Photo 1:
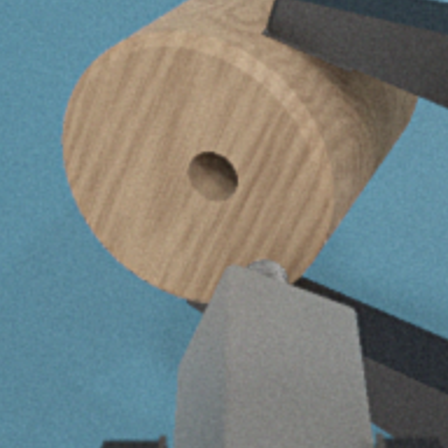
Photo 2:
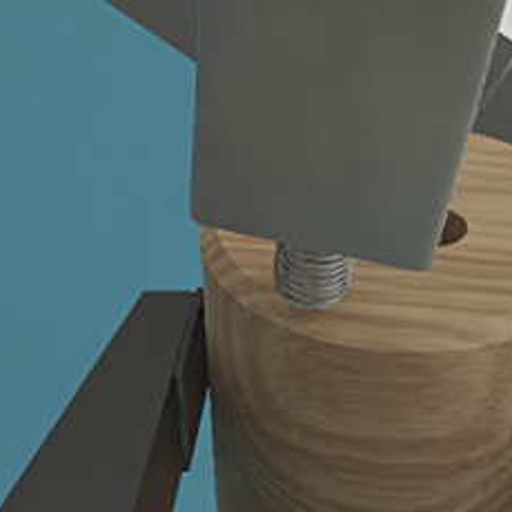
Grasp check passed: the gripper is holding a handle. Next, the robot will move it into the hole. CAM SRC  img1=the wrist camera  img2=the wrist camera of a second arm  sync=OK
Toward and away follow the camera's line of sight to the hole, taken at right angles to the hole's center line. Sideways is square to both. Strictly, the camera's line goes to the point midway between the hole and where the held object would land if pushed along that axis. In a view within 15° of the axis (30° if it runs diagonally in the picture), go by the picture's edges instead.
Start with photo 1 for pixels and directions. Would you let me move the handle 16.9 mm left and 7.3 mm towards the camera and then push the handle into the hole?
No. Tilt the handle's back end 17° left and 14° away from the camera, pivoting on its tip. Then make that move, and guide it straight in.
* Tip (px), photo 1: (263, 279)
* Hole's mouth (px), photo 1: (213, 176)
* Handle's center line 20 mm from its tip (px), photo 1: (266, 346)
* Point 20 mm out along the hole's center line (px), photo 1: (157, 231)
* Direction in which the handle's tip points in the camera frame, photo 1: [-0.04, -0.47, 0.88]
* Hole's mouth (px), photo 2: (430, 226)
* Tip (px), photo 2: (311, 278)
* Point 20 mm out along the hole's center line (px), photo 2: (438, 64)
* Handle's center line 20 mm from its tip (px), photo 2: (333, 147)
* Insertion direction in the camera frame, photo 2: [-0.03, 0.91, 0.42]
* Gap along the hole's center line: 1.9 mm
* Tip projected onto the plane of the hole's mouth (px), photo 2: (311, 294)
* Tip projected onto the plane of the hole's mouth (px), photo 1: (268, 274)
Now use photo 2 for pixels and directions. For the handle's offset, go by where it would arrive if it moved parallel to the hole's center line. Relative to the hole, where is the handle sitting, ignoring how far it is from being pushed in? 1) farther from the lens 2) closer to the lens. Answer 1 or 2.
2
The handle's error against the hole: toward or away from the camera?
Toward
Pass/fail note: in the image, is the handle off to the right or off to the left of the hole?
Off to the left
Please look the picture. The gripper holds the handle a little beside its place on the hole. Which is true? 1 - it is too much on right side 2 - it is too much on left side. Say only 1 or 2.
2
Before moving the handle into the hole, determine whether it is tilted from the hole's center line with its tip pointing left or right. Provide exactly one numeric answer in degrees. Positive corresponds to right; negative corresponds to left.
-7
